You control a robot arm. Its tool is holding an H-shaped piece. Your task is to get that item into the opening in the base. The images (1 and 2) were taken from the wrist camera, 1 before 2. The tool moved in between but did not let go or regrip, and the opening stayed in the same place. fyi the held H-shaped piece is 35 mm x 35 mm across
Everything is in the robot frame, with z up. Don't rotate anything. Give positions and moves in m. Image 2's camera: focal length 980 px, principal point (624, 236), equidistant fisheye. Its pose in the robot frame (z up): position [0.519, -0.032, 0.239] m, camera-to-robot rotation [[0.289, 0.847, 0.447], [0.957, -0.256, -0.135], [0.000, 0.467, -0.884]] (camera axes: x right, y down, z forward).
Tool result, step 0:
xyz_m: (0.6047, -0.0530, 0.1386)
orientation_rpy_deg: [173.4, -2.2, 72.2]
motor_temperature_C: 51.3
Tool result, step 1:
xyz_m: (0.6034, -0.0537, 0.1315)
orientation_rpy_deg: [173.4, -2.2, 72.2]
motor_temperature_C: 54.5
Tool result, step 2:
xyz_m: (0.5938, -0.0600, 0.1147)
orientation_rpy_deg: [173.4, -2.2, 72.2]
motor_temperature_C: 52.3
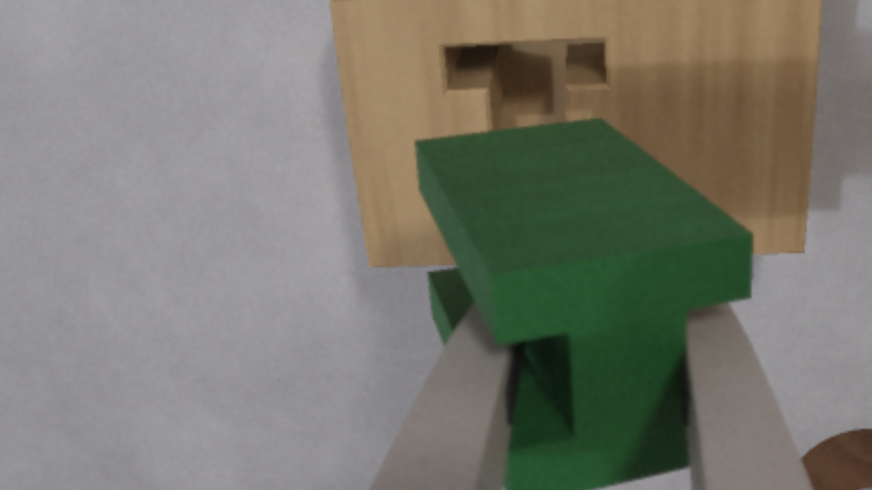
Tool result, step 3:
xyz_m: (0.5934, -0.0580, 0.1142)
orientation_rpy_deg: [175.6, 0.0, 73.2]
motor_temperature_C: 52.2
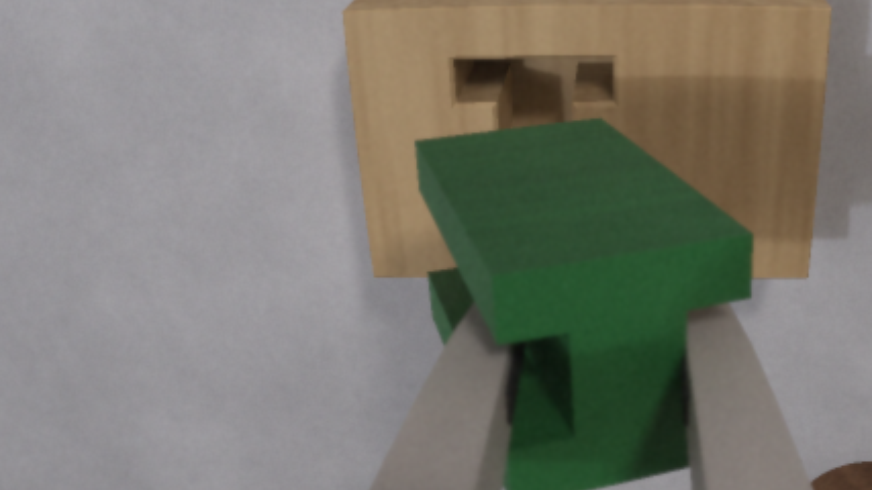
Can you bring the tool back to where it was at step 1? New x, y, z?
(0.6034, -0.0537, 0.1315)
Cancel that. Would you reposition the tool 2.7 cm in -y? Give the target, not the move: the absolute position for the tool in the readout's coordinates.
(0.5934, -0.0850, 0.1142)
